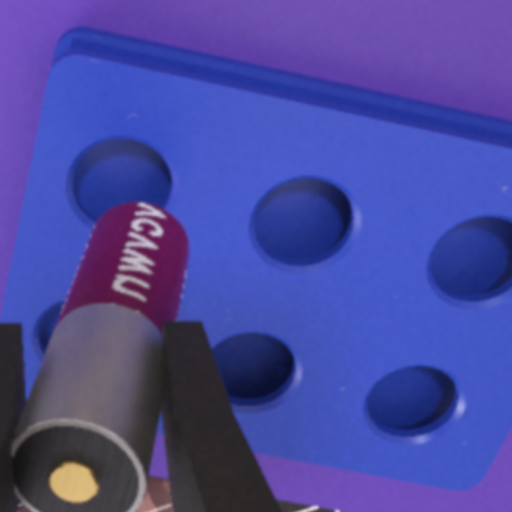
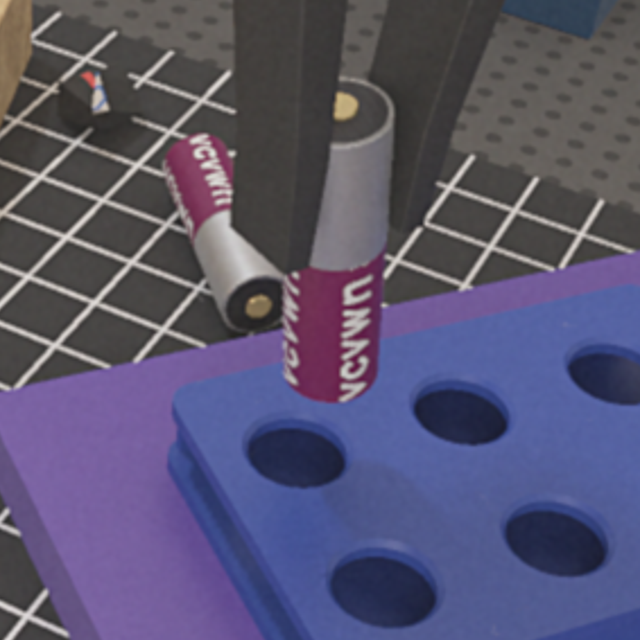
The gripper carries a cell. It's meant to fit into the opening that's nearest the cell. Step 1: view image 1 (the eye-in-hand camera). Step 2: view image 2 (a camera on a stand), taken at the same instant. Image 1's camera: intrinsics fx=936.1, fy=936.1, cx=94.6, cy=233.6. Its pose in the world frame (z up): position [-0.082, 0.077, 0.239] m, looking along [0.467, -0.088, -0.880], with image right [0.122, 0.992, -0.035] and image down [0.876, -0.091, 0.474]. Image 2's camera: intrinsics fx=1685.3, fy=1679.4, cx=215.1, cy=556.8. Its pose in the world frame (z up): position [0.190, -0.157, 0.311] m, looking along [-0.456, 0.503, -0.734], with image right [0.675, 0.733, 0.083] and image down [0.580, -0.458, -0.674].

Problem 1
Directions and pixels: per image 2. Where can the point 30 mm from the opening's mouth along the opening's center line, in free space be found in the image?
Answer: (314, 349)

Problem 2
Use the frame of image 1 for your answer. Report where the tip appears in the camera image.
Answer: (139, 246)

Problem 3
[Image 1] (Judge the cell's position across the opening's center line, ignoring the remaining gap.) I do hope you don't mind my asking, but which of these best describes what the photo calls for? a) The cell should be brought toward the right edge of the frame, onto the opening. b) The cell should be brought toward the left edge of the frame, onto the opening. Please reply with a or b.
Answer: b

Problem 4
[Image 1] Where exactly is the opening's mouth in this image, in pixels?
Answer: (122, 187)

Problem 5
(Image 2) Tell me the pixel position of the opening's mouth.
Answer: (297, 448)

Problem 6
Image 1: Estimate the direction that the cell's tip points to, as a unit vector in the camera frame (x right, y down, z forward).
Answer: [0.18, -0.47, 0.87]

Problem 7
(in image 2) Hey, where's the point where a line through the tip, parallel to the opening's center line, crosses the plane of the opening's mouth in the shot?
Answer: (316, 447)

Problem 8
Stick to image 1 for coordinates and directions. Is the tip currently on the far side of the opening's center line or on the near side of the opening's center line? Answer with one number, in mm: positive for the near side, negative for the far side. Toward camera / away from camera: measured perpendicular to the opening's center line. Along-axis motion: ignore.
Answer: -2.1

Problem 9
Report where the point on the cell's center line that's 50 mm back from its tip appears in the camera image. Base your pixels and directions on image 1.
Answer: (98, 393)

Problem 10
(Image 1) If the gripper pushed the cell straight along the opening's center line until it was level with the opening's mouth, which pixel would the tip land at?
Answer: (139, 195)

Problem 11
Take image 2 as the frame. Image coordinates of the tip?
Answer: (330, 369)

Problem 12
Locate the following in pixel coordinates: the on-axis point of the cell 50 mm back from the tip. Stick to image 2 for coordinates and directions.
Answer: (336, 193)

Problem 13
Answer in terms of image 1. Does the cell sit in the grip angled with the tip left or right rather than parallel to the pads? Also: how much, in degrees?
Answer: Right, 10.6 deg

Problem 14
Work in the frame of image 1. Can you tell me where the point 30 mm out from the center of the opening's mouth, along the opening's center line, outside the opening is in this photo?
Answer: (120, 251)

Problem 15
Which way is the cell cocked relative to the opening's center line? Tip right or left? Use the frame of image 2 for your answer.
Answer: Right

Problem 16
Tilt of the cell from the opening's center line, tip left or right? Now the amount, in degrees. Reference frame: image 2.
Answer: Right, 5.8 deg
